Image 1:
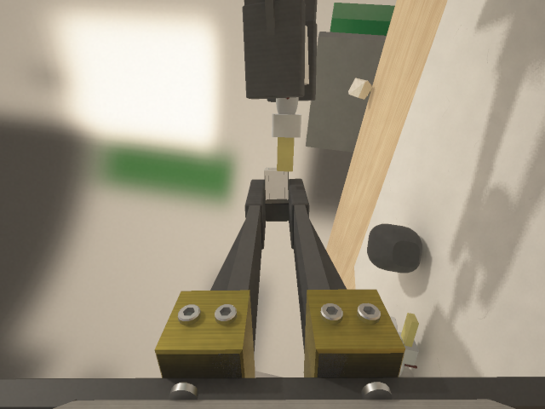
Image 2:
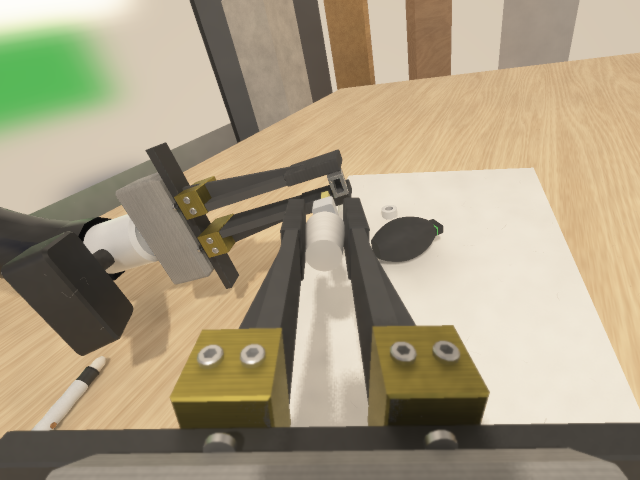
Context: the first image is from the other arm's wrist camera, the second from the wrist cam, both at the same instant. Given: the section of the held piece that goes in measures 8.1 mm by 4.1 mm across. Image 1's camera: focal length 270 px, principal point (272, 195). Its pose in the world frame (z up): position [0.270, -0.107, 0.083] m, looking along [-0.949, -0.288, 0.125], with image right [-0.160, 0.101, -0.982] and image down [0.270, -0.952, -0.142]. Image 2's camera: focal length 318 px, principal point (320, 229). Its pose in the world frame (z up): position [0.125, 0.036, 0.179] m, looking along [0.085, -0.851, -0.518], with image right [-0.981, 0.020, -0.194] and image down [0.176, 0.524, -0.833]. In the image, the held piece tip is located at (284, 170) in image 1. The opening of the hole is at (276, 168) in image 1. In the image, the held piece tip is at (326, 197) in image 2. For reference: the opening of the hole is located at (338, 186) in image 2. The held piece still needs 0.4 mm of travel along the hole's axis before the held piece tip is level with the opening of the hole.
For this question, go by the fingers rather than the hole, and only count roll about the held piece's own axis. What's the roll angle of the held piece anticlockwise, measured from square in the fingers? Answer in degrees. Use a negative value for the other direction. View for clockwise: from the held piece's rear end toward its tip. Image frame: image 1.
+18
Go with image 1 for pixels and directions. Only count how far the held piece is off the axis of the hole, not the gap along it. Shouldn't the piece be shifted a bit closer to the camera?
No
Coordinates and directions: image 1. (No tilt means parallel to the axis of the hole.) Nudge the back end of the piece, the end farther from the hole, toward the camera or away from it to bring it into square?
Away from it
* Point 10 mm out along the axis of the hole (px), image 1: (276, 150)
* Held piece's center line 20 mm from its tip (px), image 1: (286, 130)
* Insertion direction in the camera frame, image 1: [0.02, 0.96, 0.27]
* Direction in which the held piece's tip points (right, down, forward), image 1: [-0.02, 0.95, 0.32]
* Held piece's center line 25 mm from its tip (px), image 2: (325, 215)
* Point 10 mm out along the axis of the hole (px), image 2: (339, 191)
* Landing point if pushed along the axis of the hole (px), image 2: (326, 197)
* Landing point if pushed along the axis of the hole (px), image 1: (284, 171)
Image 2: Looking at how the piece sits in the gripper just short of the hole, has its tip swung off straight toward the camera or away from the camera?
Its tip has swung 3° toward the camera.
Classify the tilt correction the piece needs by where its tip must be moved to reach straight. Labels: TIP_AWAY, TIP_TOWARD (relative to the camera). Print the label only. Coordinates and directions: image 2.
TIP_AWAY
